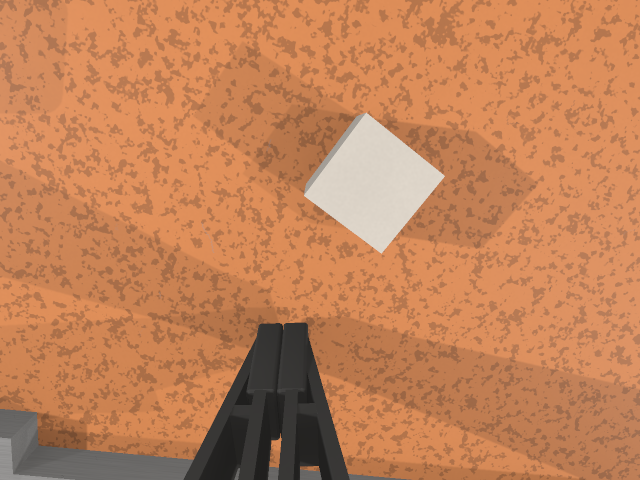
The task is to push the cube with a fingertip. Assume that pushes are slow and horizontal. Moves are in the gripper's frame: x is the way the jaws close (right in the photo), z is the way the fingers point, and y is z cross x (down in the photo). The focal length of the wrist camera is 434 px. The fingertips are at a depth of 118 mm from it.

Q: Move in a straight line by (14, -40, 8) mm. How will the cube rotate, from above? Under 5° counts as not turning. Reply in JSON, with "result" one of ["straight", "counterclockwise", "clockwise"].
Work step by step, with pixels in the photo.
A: The push goes from (284, 345) to (332, 194).
In the photo, it goes mostly up.
The center of mass is at (368, 180).
The push's line passes left of the center of mass.
Pushing up, left of the center of mass, turns it clockwise.
Answer: {"result": "clockwise"}

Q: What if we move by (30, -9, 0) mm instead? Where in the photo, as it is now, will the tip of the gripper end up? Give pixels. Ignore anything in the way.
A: (396, 314)

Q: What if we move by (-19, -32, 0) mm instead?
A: (199, 242)

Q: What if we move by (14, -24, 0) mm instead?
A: (334, 265)
